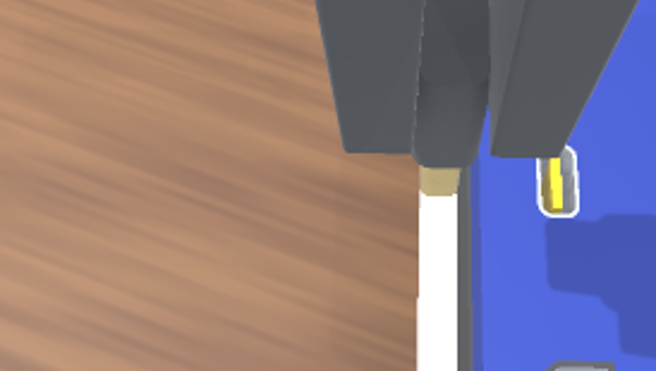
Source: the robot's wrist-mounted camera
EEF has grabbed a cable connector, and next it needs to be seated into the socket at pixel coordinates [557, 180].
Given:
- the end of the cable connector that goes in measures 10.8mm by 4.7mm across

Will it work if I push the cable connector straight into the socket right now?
Not yet. Move the cable connector 16.5 mm right and 14.6 mm to the far side. Then slide it straight in.
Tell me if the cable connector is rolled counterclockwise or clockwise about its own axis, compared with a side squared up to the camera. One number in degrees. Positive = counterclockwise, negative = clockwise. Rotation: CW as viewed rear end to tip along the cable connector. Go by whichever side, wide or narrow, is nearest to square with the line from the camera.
6.2
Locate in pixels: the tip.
x=438, y=158
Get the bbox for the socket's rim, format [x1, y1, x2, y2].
[539, 147, 575, 214]
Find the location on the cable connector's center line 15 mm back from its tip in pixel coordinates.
x=446, y=99
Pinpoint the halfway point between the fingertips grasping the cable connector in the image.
x=451, y=72
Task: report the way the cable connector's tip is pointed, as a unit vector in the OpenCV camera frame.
[0.00, 0.47, 0.88]
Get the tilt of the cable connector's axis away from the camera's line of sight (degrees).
26.7
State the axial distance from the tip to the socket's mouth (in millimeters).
26.2
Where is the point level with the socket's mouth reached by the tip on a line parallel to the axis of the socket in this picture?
x=428, y=236
